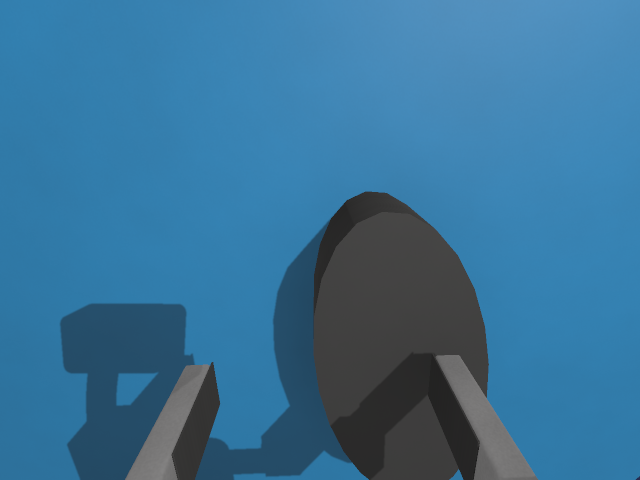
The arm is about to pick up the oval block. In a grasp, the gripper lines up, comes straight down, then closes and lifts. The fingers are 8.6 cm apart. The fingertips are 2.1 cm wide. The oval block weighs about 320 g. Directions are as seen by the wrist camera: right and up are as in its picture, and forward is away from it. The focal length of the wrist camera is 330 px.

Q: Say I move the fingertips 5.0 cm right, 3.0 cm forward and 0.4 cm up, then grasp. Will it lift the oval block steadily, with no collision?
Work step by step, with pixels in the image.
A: Open fingertips: (337, 348) and (510, 342)
Their height above the table: 2.0 cm
Way in: a finger hits the oval block at (339, 357).
Answer: No.

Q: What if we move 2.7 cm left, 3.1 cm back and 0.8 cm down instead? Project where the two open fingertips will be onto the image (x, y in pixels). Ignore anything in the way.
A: (100, 452) and (377, 441)

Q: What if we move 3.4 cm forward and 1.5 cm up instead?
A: (238, 325) and (407, 318)

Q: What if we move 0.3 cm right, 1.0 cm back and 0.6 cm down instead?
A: (216, 412) and (446, 402)

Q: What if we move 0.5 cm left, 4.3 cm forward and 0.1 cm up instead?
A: (233, 345) and (393, 339)
